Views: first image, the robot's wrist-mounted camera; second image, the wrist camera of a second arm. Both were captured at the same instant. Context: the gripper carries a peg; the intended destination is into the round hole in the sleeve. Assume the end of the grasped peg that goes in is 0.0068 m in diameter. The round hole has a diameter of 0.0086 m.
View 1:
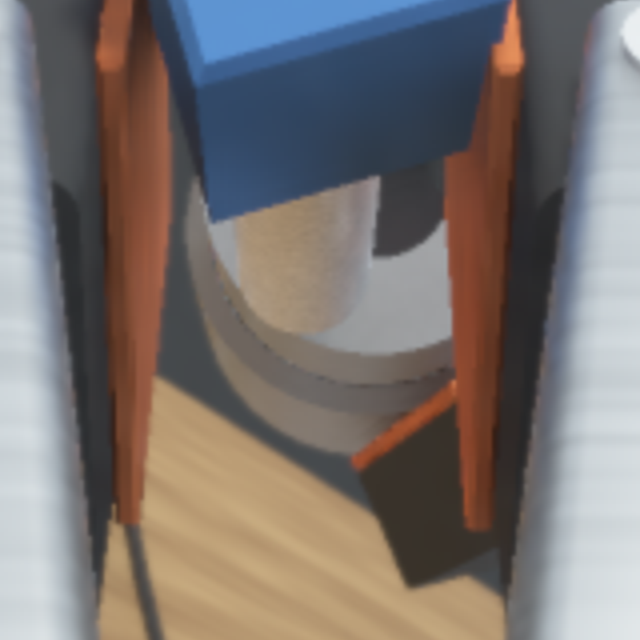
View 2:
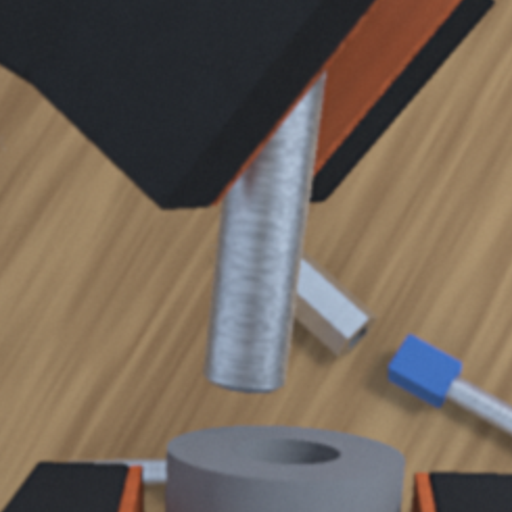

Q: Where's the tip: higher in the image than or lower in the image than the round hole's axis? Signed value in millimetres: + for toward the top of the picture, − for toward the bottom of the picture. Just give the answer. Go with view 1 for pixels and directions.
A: -5.7
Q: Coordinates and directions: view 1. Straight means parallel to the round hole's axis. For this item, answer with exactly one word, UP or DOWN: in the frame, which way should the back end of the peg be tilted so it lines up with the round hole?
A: DOWN
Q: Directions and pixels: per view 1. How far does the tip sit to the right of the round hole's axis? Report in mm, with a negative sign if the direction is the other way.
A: -3.7
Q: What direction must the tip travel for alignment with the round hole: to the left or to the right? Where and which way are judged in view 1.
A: right
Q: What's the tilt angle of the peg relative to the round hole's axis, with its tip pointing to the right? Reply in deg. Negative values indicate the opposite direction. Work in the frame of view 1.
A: -1
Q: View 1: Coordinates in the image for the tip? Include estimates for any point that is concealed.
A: (304, 271)
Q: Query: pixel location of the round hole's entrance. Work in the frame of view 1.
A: (374, 179)
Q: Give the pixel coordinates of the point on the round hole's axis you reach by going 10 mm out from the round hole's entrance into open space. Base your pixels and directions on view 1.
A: (378, 134)
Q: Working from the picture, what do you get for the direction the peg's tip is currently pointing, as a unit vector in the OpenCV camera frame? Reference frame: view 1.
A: [-0.01, 0.43, 0.90]
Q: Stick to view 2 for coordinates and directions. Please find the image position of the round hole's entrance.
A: (286, 450)
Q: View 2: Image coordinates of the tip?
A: (243, 384)
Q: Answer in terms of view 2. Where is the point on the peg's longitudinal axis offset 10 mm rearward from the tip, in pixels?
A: (258, 262)
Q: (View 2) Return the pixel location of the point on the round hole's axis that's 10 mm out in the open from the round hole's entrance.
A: (293, 323)
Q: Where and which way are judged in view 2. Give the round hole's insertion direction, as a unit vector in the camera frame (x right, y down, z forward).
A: [-0.05, 0.96, 0.28]
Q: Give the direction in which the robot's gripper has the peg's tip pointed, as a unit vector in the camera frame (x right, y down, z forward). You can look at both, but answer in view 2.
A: [-0.12, 0.94, 0.32]
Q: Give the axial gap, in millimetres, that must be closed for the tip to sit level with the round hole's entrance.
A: 4.0 mm
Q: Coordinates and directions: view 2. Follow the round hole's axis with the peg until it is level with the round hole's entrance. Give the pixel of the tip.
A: (240, 432)
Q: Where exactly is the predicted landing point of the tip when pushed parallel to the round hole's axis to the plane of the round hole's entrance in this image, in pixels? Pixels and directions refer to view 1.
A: (304, 285)
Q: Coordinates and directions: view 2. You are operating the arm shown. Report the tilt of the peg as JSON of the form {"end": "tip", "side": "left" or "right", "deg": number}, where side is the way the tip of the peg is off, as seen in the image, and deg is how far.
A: {"end": "tip", "side": "left", "deg": 4}
